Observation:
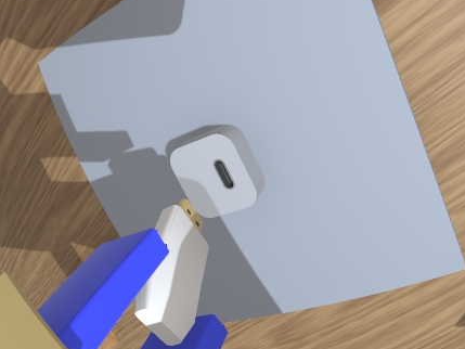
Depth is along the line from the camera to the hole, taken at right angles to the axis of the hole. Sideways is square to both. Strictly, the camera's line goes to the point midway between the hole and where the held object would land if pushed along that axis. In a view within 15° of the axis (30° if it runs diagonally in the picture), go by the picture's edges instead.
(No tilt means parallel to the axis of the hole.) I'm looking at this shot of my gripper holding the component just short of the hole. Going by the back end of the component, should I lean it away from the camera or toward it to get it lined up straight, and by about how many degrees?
Away from the camera, 8°
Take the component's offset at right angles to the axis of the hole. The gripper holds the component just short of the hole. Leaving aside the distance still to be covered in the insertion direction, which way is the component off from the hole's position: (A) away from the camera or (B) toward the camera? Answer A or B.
A
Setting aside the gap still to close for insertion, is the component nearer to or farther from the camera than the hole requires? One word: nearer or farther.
farther
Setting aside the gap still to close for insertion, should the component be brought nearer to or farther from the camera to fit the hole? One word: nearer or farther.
nearer
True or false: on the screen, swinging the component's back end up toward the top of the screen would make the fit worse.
False
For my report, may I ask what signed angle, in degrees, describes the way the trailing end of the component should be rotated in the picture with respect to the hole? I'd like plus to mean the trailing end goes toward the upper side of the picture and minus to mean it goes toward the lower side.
+13°
